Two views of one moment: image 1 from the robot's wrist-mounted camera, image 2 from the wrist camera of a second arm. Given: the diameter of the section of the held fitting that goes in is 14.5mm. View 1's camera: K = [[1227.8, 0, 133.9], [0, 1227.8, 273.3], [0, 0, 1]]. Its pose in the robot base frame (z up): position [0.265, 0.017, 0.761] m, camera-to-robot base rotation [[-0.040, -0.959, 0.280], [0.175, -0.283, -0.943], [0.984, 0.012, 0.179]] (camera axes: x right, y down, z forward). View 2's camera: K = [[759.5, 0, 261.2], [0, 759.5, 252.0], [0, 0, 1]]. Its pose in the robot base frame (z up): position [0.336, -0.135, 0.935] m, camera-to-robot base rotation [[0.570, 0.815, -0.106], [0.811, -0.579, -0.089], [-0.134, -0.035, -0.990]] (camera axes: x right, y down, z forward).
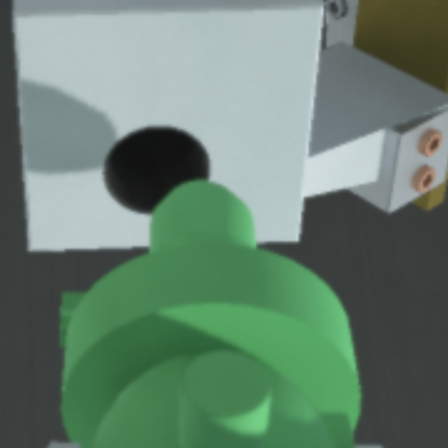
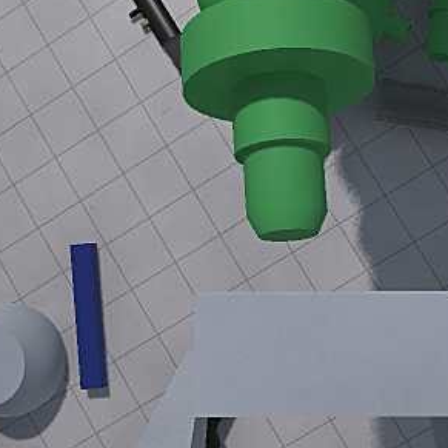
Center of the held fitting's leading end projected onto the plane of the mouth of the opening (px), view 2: (288, 296)
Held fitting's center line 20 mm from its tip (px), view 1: (205, 309)
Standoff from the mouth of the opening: 11 mm
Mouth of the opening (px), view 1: (156, 171)
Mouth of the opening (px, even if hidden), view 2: (285, 298)
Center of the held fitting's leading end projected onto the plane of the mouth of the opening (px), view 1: (193, 167)
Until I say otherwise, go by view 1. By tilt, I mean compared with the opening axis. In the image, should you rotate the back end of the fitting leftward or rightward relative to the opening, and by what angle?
Rightward, 5°
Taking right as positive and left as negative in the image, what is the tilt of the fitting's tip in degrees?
5°
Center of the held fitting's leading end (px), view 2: (288, 235)
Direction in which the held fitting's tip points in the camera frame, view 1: [0.01, -0.67, 0.74]
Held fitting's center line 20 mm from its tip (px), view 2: (281, 127)
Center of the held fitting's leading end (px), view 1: (200, 210)
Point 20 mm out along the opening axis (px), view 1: (168, 255)
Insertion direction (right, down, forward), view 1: [-0.06, -0.63, 0.77]
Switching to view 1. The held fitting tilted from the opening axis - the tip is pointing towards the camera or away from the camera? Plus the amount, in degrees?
3° towards
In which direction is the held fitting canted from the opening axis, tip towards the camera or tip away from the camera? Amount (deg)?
3° towards
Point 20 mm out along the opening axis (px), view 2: (284, 190)
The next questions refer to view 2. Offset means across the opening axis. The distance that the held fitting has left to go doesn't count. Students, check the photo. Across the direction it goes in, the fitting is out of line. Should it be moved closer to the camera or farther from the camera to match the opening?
Farther
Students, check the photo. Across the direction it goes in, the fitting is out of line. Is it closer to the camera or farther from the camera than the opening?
Closer
